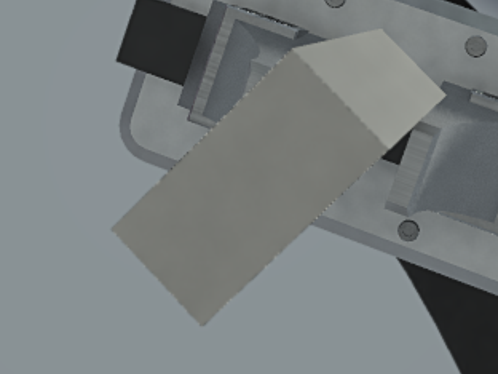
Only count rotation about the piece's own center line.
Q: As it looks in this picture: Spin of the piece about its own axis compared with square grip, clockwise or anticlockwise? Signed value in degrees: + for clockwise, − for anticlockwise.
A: 26.2

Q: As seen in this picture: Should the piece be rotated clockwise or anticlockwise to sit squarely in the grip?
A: Anticlockwise

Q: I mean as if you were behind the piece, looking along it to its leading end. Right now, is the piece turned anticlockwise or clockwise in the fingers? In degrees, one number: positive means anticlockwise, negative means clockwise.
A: 26.2

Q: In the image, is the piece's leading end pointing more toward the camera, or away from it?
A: Toward

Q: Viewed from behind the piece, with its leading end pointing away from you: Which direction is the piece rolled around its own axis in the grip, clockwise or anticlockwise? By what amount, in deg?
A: 26.2 degrees anticlockwise
